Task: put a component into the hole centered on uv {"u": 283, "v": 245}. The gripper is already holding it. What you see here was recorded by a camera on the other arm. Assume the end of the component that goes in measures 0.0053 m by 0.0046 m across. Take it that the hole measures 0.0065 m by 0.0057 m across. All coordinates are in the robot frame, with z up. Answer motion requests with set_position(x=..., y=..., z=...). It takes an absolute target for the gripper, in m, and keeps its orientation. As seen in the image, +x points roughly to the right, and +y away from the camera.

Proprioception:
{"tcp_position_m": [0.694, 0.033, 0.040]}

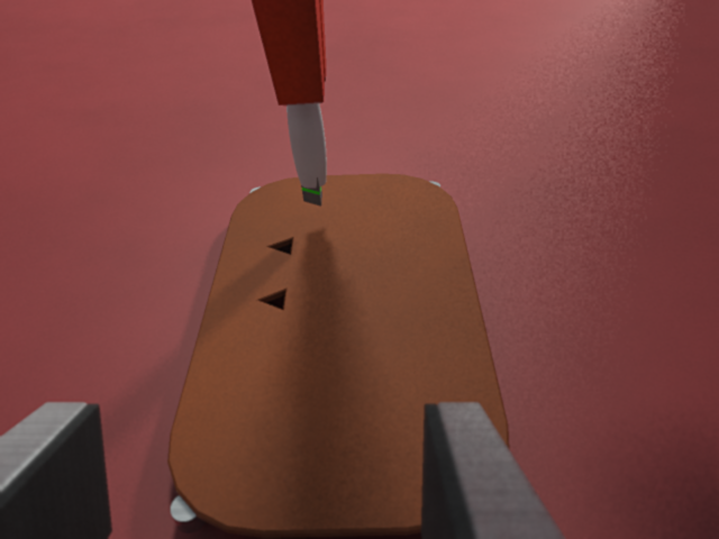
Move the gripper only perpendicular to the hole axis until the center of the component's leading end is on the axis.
set_position(x=0.686, y=0.023, z=0.040)
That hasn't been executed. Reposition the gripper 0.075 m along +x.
set_position(x=0.769, y=0.033, z=0.040)
